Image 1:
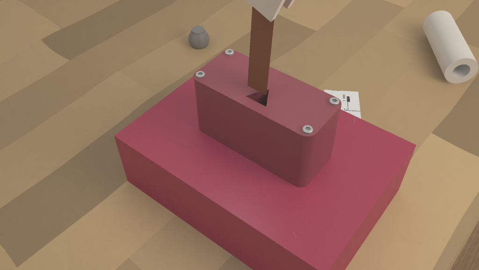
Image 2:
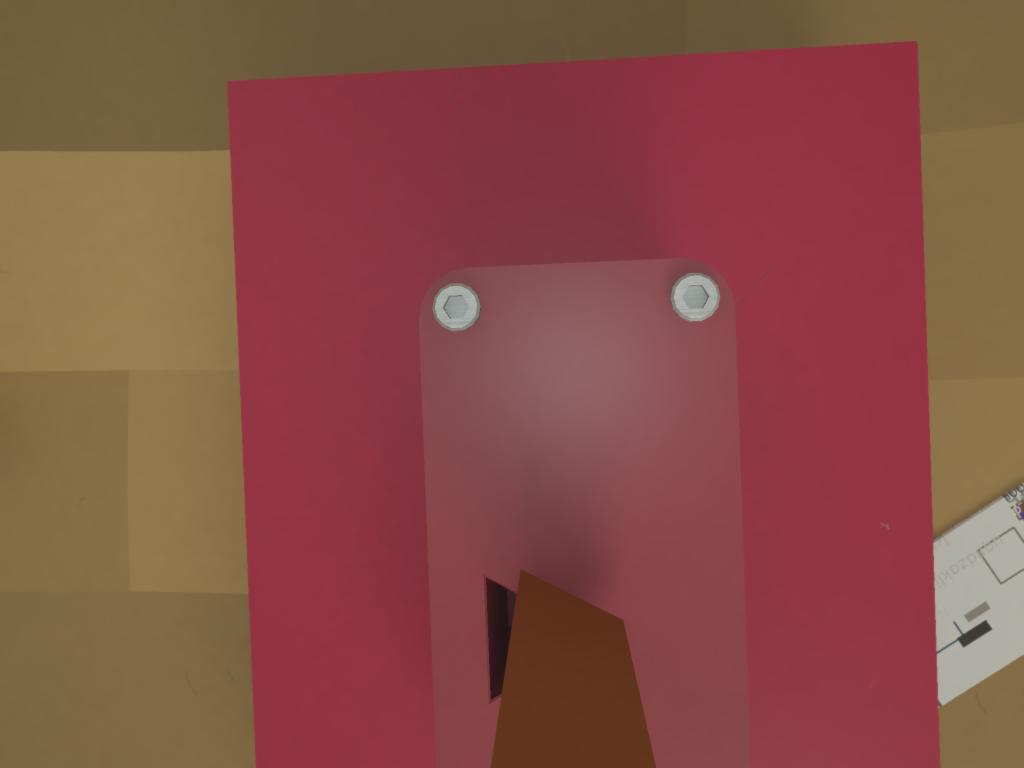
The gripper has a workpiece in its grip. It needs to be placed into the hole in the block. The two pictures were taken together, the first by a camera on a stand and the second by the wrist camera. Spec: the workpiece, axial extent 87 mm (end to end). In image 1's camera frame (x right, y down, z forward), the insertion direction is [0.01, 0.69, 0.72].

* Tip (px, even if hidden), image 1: [260, 87]
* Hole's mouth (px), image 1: [259, 96]
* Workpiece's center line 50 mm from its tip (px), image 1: [266, 23]
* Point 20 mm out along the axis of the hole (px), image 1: [260, 73]
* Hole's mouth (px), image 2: [523, 638]
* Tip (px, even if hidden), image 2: [557, 622]
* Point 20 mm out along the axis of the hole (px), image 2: [515, 687]
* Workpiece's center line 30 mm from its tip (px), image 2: [557, 713]
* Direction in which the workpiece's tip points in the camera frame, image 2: [0.05, -0.06, 1.00]
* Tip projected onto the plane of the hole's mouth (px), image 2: [557, 615]
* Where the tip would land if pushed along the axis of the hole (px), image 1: [260, 91]

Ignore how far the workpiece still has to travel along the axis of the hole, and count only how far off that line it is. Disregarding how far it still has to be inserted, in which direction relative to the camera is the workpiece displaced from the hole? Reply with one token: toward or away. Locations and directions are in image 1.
away

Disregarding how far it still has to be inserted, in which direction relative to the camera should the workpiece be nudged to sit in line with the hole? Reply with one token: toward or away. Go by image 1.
toward

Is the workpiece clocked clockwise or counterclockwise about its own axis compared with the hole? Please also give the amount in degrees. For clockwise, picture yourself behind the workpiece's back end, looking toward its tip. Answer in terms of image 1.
Counterclockwise, 2°

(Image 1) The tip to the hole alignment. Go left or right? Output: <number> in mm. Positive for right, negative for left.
0

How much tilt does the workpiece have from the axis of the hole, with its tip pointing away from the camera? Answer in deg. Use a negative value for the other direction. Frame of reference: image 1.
1
